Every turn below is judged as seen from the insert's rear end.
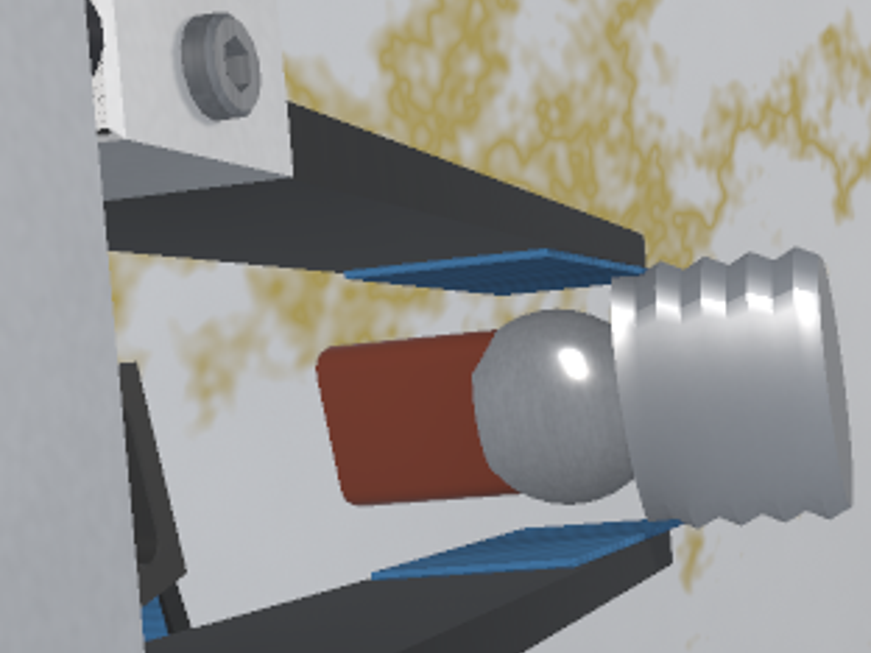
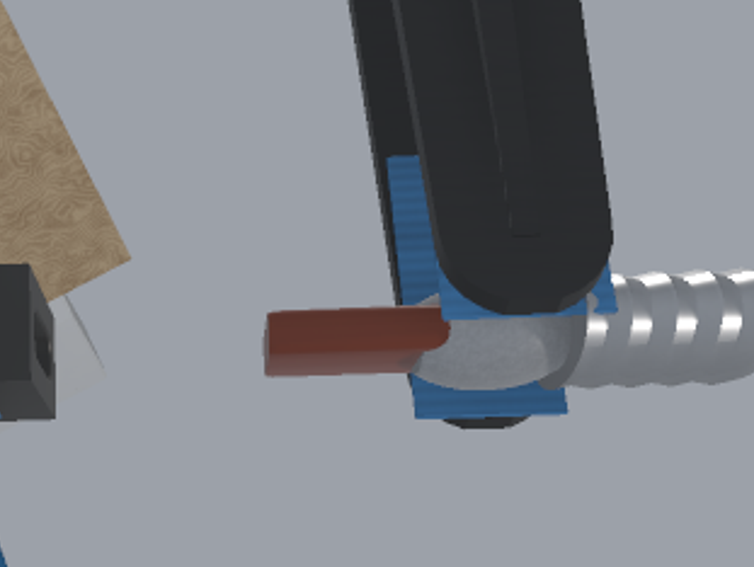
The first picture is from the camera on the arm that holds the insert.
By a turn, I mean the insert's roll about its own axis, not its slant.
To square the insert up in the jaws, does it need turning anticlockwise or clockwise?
Clockwise
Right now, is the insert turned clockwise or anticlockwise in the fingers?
Anticlockwise
